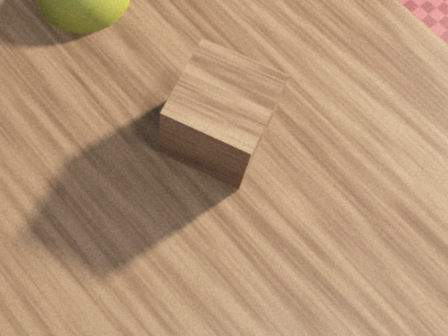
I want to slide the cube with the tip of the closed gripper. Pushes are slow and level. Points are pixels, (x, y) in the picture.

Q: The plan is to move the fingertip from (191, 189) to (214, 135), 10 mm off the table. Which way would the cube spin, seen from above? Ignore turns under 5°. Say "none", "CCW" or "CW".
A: none
